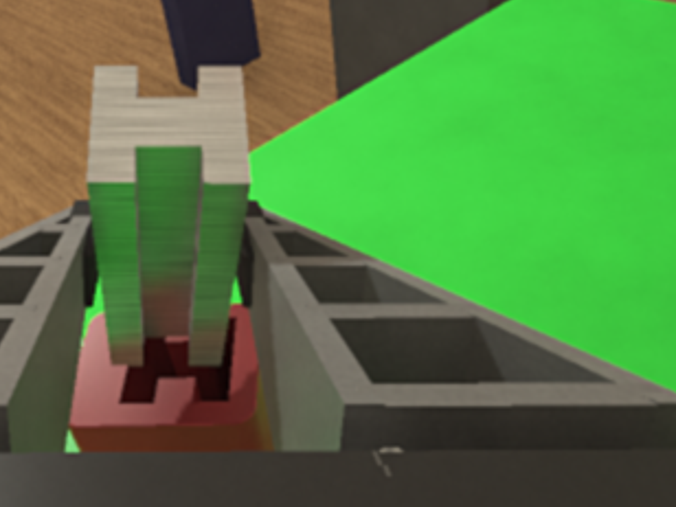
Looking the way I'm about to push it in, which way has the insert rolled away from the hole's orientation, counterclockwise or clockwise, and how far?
Counterclockwise, 7°.
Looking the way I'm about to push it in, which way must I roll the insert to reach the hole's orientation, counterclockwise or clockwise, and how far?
Clockwise, 7°.
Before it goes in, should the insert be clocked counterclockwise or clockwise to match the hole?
clockwise
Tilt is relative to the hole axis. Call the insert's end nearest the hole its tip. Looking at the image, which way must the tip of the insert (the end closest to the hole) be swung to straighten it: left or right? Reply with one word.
right
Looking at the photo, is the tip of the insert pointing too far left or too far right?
It's pointing too far left.
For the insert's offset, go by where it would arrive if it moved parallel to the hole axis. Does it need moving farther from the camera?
No.
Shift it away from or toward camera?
Toward
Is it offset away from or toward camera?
Away
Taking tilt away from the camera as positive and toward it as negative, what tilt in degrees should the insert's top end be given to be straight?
+20°
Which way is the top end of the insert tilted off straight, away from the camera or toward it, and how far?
Toward the camera, 20 degrees
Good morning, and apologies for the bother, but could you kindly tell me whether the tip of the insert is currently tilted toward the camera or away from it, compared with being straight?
Away
